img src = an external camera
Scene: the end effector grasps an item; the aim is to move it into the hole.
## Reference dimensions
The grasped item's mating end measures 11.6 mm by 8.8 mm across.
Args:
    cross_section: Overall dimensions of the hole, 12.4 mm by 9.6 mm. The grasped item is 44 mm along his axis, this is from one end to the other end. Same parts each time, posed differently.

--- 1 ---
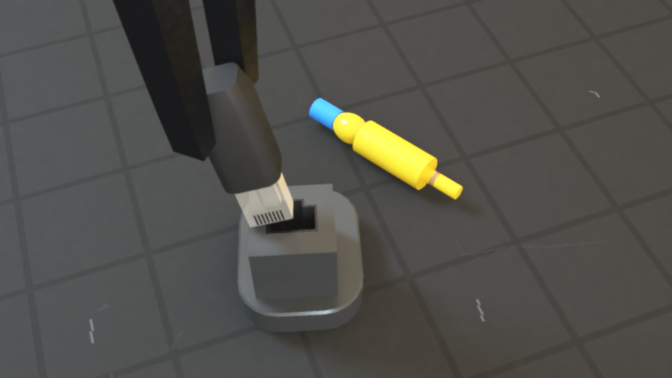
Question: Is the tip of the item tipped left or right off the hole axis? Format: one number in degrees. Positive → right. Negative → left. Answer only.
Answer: +12

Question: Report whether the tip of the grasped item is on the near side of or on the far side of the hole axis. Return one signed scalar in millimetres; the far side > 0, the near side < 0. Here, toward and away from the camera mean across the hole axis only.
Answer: +0.7
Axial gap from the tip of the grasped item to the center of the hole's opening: 2.0 mm

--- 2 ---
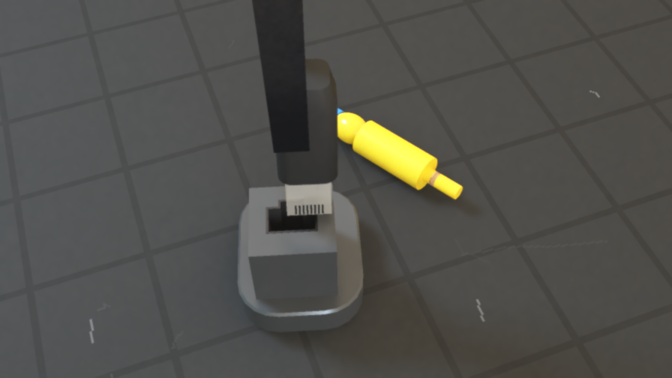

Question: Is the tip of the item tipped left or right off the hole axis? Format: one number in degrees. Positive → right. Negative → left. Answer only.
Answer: -1

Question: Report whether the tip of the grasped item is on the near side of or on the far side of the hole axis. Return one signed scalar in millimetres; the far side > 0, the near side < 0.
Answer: +2.3
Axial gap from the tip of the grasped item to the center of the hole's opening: 2.2 mm

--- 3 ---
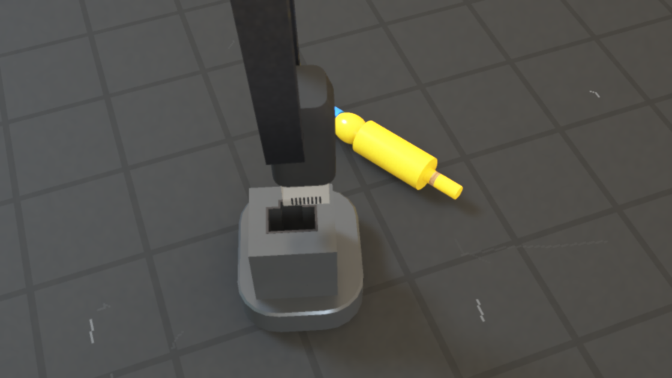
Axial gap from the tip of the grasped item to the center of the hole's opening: 11.0 mm
